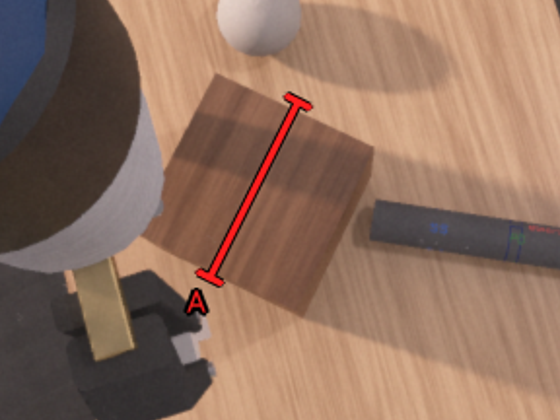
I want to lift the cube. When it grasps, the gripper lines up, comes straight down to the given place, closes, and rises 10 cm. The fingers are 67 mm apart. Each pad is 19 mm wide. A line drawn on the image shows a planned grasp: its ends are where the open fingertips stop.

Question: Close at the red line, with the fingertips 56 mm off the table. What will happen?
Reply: It's held firmly, and lifts cleanly.
